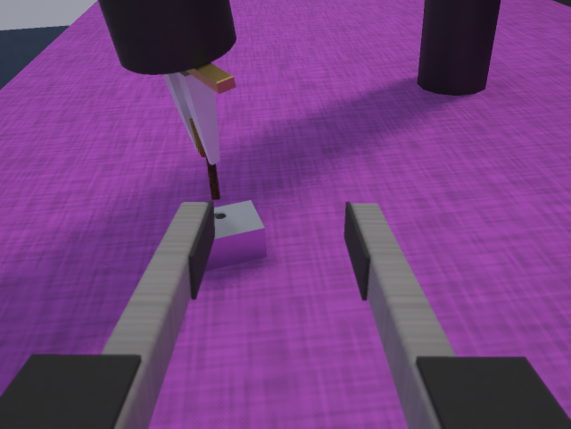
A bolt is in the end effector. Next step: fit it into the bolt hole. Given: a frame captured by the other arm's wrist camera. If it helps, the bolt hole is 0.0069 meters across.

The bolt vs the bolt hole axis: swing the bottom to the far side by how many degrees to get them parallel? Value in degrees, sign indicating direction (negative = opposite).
16
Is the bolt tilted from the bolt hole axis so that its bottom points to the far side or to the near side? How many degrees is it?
near side, 16 degrees
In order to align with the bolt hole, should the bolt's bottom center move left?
no
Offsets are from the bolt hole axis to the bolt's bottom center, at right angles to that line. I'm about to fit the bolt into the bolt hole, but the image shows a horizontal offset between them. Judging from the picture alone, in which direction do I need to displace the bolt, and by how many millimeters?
Right, 1.3 mm.
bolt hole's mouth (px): [220, 215]
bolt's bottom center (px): [216, 199]
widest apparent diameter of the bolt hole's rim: 11 px
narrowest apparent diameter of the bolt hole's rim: 6 px
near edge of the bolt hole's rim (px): [220, 218]
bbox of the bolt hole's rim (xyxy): [215, 212, 225, 218]
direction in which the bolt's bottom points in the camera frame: [0.09, 0.94, 0.32]
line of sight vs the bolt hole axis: 56 degrees
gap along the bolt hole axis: 10.4 mm
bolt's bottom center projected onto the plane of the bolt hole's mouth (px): [218, 212]
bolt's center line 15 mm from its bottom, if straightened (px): [213, 178]
